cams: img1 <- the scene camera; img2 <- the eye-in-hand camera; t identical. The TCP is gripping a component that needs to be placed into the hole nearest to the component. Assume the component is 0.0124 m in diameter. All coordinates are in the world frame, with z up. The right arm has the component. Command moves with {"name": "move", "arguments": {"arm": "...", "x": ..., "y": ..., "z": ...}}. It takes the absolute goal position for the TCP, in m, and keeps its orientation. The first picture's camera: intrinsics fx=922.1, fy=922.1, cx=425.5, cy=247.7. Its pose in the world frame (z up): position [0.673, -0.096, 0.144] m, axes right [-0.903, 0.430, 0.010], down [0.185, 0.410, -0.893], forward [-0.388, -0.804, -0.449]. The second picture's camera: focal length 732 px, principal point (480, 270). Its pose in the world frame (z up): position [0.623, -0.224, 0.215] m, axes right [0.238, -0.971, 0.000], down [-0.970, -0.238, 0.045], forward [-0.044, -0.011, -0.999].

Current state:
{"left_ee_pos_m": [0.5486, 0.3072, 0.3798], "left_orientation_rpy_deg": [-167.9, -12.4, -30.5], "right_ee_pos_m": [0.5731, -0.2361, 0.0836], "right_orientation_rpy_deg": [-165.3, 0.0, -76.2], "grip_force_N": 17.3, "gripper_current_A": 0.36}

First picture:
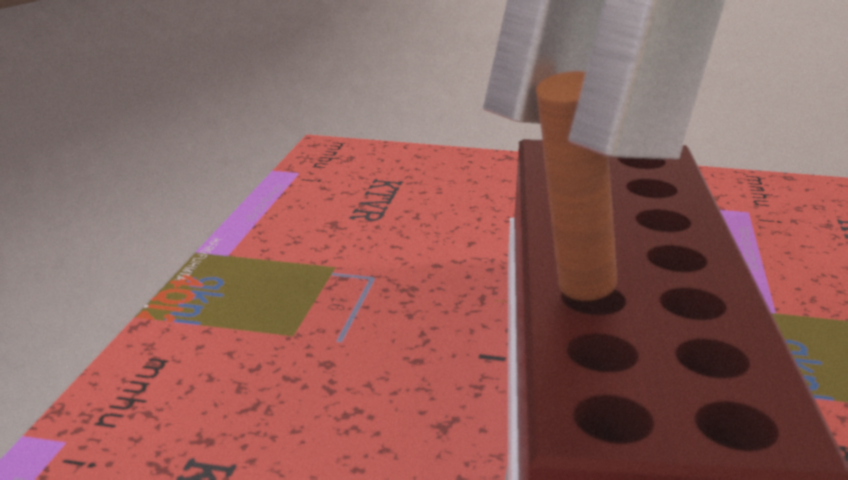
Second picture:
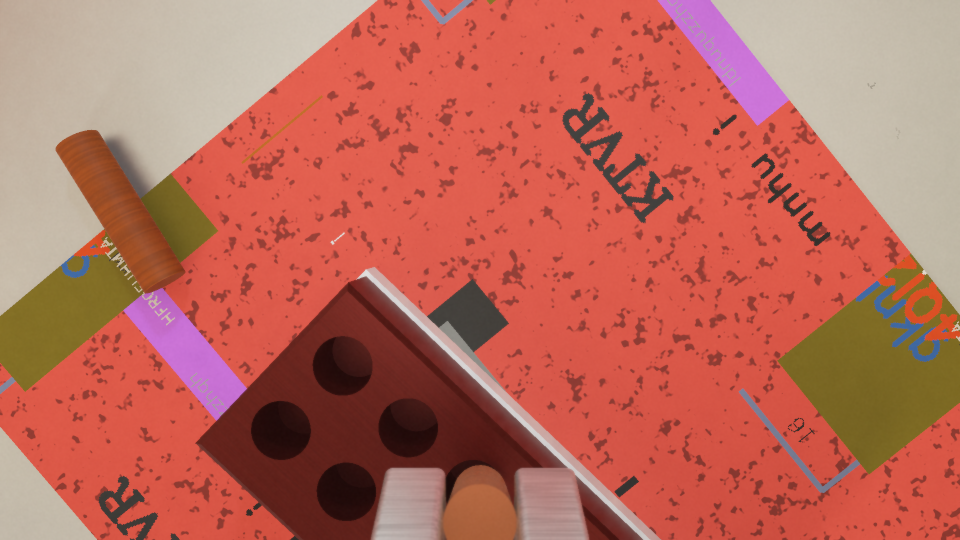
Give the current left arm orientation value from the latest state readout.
[-167.9, -12.4, -30.5]
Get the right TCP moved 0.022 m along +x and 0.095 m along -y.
{"name": "move", "arguments": {"arm": "right", "x": 0.5951, "y": -0.3311, "z": 0.0836}}
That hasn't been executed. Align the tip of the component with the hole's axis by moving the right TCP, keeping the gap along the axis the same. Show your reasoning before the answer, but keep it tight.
Now at [0.5731, -0.2361, 0.0836]
Move by [-0.0008, 0.0015, 0.0000]
x: 0.5731 - 0.0008 = 0.5723
y: -0.2361 + 0.0015 = -0.2346
z: 0.0836 + 0.0000 = 0.0836
So: {"name": "move", "arguments": {"arm": "right", "x": 0.5723, "y": -0.2346, "z": 0.0836}}
